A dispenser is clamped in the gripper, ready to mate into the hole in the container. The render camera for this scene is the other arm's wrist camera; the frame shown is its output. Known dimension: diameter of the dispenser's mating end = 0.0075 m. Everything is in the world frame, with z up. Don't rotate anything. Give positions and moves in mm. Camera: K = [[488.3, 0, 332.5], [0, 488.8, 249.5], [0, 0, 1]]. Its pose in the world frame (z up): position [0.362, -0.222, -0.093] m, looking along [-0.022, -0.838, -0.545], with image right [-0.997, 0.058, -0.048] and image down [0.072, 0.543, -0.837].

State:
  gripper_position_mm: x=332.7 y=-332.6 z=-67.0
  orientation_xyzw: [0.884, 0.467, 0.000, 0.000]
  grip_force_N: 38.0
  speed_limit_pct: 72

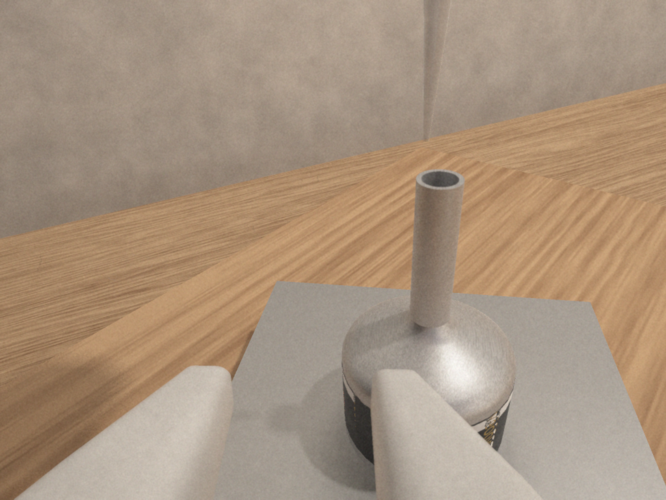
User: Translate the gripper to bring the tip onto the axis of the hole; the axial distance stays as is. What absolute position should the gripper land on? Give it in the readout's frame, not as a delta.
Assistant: x=329.0 y=-330.3 z=-67.0
